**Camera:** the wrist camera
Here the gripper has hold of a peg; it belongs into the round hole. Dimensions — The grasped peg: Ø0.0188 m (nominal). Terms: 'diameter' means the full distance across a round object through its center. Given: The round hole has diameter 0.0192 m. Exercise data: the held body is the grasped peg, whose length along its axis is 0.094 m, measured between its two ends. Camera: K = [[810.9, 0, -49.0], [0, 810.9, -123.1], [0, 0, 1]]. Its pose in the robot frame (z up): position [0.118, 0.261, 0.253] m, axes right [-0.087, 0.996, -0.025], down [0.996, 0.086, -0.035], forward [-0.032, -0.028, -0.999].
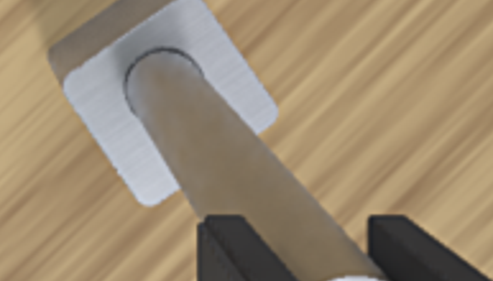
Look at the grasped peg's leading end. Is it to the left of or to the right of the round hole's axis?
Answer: left

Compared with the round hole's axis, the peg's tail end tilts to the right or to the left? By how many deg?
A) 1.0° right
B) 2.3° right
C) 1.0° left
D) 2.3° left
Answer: B

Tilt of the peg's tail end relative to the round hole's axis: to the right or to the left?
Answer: right

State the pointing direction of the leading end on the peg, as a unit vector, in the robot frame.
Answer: [-0.14, -0.05, -0.99]

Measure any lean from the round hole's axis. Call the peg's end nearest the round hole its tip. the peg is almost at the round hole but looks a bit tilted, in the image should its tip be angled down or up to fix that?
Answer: its tip should be angled down.

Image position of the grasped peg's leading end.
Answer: (163, 87)

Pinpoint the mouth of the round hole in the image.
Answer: (164, 87)

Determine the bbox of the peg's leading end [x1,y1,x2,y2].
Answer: [126, 51, 200, 123]

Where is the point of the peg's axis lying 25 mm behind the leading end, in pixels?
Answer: (194, 129)

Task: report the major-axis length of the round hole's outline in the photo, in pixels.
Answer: 76 px

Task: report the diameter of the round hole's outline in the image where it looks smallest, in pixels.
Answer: 74 px

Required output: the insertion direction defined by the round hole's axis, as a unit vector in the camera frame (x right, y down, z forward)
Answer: [0.02, 0.03, 1.00]

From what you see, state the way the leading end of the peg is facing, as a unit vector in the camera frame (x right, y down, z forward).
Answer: [-0.02, -0.11, 0.99]

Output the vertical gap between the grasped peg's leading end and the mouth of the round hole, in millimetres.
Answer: 3.4 mm

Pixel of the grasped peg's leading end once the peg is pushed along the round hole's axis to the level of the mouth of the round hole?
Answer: (160, 84)
